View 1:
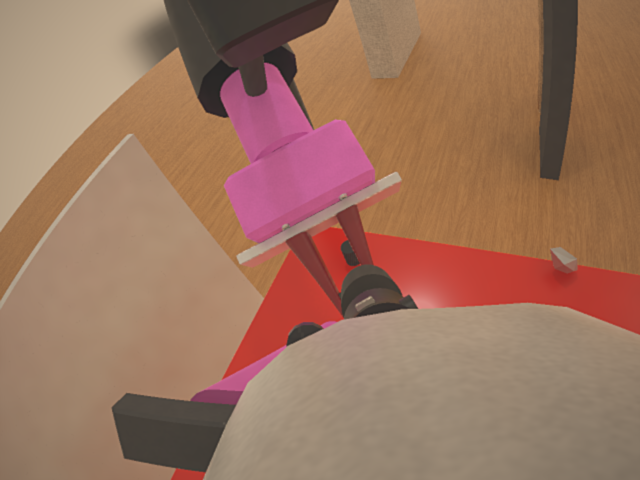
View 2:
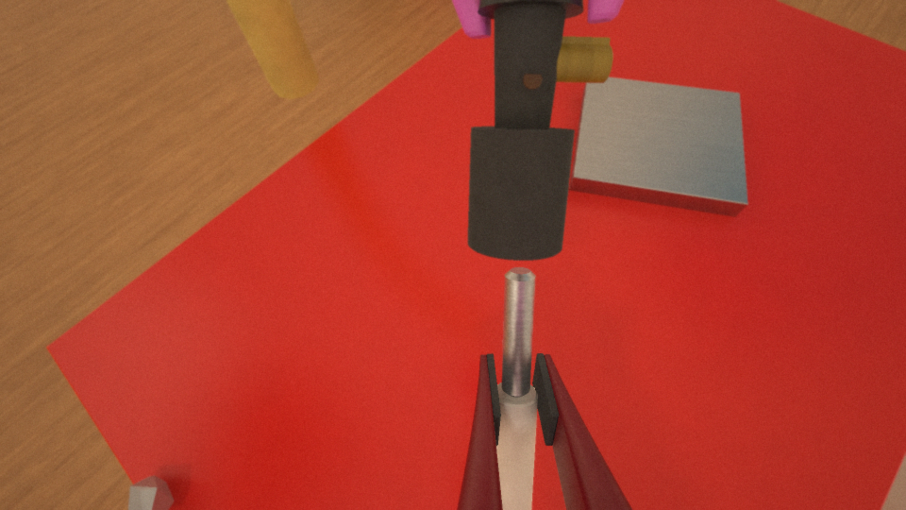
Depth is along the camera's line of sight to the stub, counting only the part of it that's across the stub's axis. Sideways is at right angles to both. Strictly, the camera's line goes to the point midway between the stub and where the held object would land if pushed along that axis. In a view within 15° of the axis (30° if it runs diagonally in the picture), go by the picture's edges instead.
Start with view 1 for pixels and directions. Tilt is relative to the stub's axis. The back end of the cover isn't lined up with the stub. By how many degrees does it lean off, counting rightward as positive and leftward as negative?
-2°
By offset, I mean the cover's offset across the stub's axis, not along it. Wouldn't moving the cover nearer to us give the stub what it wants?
No
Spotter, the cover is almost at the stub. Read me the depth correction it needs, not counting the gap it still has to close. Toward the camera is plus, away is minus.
-23.2 mm
